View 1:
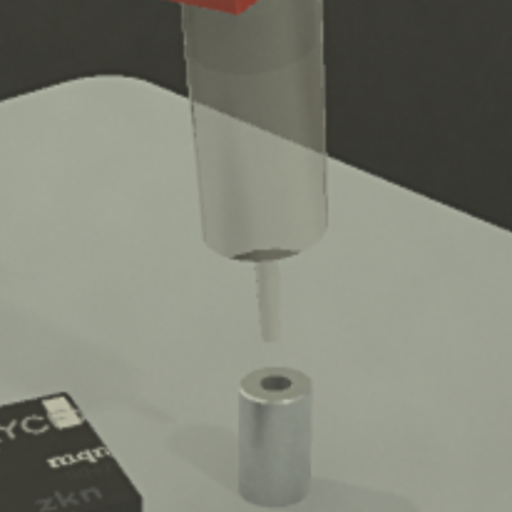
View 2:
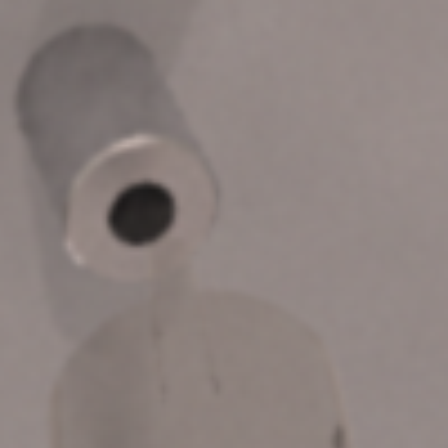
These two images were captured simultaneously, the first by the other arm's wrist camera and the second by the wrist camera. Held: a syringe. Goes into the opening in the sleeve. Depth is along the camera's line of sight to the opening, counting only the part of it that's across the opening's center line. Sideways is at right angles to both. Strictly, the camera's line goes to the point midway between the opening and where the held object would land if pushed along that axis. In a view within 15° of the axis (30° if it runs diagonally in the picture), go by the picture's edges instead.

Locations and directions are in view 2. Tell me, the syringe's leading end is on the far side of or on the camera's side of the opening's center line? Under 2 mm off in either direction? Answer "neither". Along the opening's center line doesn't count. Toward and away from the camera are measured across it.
neither

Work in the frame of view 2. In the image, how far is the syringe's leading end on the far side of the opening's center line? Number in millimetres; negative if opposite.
-1

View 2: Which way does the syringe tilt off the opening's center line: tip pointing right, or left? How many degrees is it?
8° right

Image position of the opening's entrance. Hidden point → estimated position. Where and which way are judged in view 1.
(275, 383)

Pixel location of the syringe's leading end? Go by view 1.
(271, 336)

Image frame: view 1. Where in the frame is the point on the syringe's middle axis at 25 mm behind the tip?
(263, 203)

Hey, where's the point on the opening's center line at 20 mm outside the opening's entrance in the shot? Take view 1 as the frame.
(277, 273)

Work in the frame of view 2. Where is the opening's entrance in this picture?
(141, 214)

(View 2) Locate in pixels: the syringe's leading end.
(168, 255)

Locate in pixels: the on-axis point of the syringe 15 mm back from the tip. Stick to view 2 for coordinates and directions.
(185, 368)

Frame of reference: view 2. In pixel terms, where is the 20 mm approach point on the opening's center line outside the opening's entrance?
(204, 350)

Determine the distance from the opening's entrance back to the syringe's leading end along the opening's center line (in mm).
8

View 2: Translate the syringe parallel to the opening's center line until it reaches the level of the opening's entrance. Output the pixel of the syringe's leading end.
(143, 201)

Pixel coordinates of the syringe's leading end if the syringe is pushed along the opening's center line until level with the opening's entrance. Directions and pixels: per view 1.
(270, 381)
